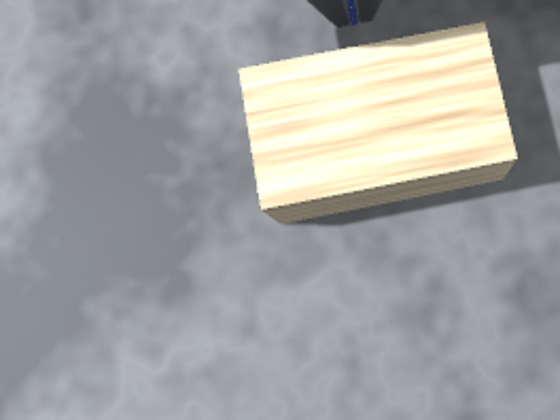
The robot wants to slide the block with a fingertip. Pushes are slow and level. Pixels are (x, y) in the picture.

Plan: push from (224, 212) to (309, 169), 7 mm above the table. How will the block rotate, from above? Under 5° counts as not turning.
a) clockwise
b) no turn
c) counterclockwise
b
